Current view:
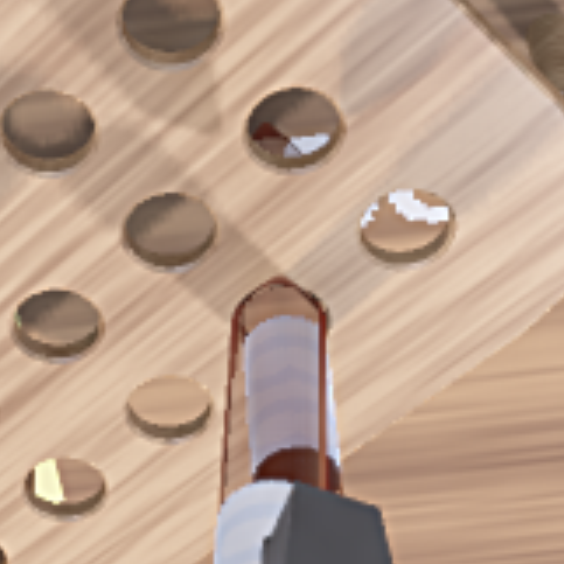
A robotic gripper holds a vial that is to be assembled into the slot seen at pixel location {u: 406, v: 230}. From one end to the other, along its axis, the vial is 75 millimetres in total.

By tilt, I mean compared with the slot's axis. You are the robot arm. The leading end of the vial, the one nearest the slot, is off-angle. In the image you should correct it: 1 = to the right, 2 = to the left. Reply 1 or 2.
2
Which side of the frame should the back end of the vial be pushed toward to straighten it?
Right
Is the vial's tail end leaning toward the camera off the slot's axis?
yes
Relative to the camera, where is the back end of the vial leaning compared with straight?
Toward the camera
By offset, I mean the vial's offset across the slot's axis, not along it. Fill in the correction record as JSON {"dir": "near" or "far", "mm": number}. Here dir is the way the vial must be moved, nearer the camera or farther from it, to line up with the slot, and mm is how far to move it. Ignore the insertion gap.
{"dir": "far", "mm": 7}
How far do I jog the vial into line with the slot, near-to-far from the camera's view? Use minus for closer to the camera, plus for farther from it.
+7 mm
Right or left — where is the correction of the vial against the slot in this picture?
Right
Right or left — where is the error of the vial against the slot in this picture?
Left
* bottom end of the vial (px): (279, 285)
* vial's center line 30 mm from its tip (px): (273, 474)
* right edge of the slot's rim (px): (451, 224)
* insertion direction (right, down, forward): [-0.01, -0.73, 0.68]
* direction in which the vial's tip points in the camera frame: [0.07, -0.61, 0.79]
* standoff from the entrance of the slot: 15 mm
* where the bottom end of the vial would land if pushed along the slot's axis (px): (271, 186)
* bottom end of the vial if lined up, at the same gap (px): (421, 329)
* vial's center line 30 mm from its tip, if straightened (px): (301, 525)
